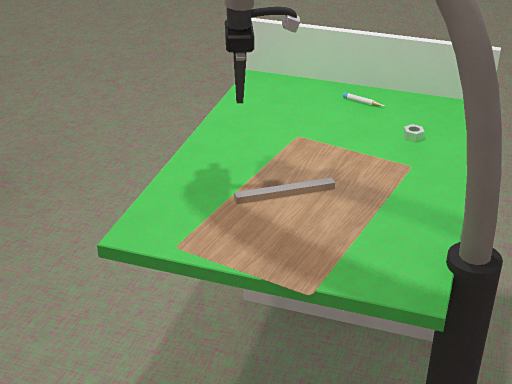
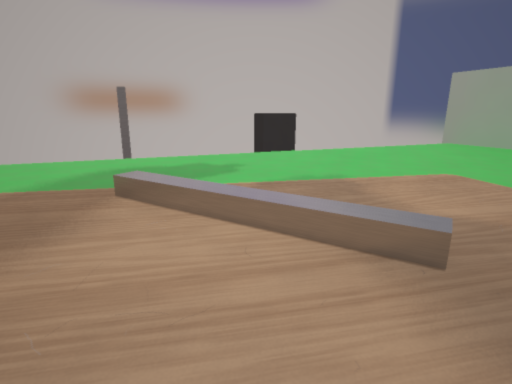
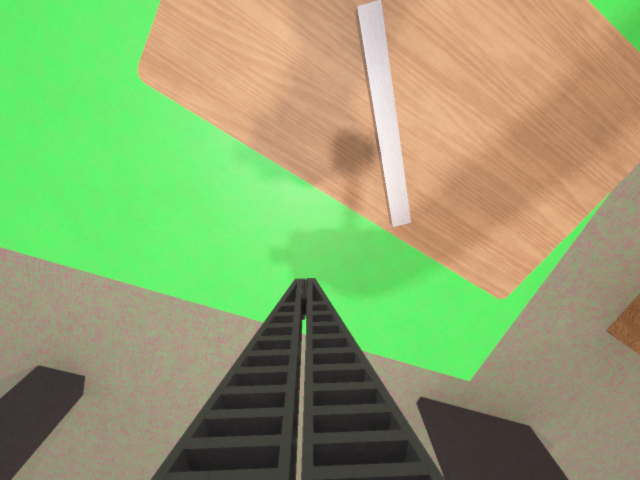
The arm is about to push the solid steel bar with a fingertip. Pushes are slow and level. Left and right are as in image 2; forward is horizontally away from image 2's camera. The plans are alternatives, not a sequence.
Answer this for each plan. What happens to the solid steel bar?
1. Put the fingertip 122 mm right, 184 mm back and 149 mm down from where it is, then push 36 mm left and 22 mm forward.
It slides along with almost no turn.
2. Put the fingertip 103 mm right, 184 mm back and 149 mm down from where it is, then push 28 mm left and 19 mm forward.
It slides along with almost no turn.
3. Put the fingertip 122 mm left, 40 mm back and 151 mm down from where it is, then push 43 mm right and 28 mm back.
It slides along with almost no turn.
